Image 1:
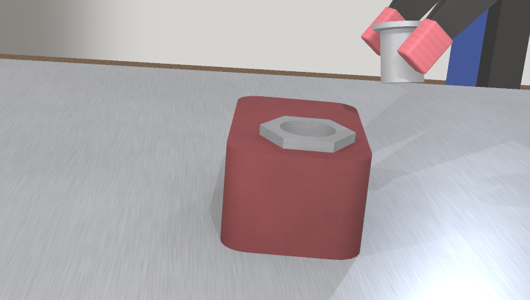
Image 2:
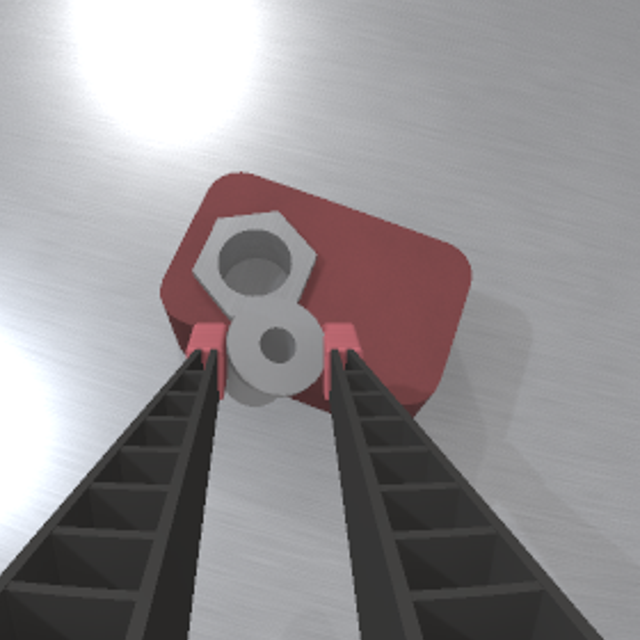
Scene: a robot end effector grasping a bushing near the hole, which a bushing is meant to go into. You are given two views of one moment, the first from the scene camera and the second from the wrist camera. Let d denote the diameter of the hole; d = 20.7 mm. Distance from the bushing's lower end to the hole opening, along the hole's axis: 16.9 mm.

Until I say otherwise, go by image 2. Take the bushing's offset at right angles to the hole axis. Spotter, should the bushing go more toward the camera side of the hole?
No
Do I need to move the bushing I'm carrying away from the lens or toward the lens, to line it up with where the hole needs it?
I need to move it away from the lens.
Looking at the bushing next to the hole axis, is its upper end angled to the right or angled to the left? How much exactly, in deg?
15 degrees right
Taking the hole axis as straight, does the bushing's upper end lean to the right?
yes
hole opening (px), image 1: (307, 128)
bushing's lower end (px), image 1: (402, 82)
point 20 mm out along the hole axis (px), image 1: (313, 74)
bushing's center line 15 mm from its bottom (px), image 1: (401, 42)
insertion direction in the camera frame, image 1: [-0.08, 0.95, 0.30]
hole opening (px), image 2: (254, 262)
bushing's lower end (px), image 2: (253, 374)
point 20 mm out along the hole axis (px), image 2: (252, 228)
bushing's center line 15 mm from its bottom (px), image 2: (269, 355)
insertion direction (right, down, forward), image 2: [0.00, 0.41, 0.91]
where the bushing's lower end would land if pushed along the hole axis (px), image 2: (254, 392)
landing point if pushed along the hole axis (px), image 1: (396, 125)
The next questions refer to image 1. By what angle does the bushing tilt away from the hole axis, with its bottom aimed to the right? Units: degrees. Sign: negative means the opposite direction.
8
